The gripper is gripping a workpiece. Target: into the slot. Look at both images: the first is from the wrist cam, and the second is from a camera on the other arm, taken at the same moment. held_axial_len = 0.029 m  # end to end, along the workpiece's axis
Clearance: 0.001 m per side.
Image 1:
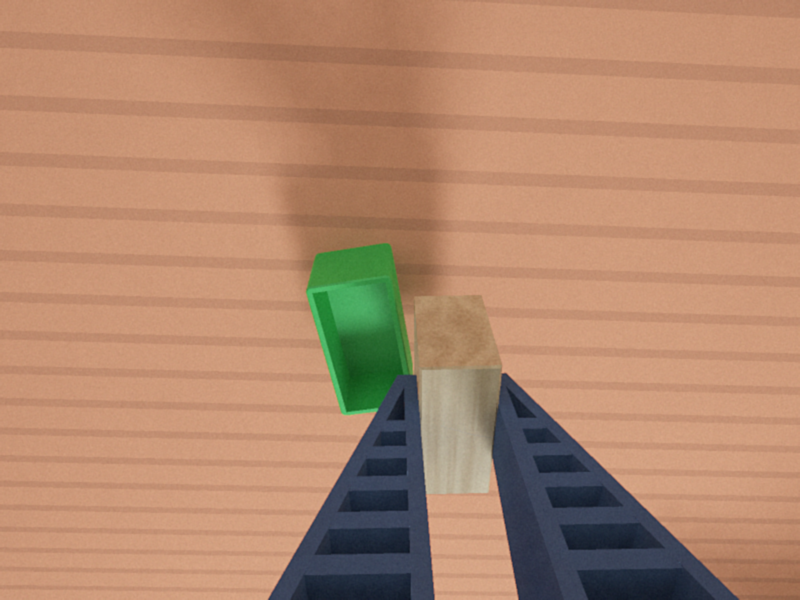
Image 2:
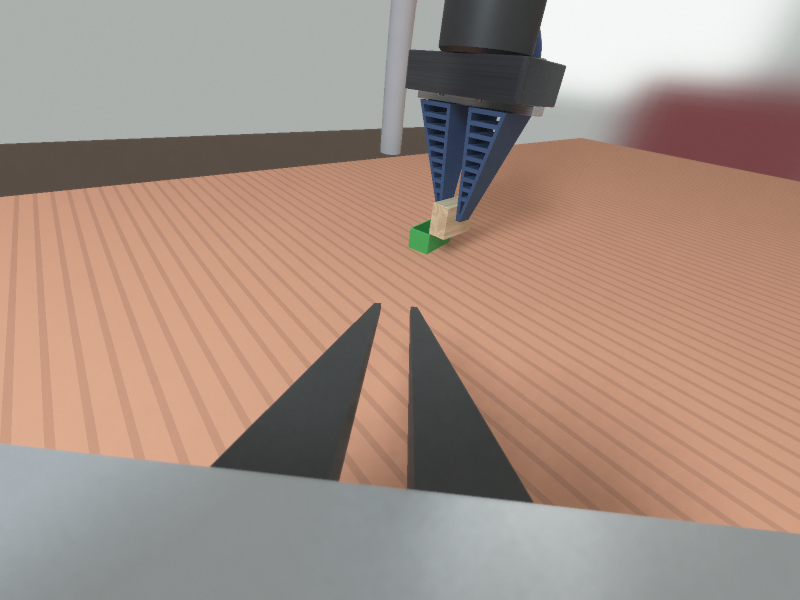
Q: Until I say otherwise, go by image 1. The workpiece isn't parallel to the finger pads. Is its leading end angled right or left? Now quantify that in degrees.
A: 0°
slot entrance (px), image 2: (432, 225)
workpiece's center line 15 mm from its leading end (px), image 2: (452, 216)
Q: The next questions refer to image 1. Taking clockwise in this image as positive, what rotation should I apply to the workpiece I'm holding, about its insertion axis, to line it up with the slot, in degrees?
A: -8°
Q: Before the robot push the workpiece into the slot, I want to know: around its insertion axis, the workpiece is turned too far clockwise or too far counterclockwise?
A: Too far clockwise
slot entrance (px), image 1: (364, 352)
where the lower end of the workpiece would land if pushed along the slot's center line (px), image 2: (449, 233)
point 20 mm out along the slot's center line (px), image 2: (435, 205)
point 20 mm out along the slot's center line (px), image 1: (361, 402)
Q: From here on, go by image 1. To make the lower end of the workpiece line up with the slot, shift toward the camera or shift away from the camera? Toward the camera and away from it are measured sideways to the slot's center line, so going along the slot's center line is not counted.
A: toward
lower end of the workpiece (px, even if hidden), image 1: (445, 357)
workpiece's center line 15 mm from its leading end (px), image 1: (450, 394)
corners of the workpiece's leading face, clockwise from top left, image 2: (429, 233), (455, 224), (468, 230), (443, 240)
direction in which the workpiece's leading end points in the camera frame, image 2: [-0.08, 0.83, 0.54]
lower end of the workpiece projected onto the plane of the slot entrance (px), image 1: (444, 354)
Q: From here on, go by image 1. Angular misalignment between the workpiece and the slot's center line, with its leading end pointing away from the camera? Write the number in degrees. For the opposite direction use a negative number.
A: 0
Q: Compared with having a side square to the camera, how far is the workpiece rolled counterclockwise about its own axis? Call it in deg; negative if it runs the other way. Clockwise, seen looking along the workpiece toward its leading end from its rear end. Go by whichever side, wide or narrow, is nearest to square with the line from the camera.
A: -9
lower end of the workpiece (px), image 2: (449, 232)
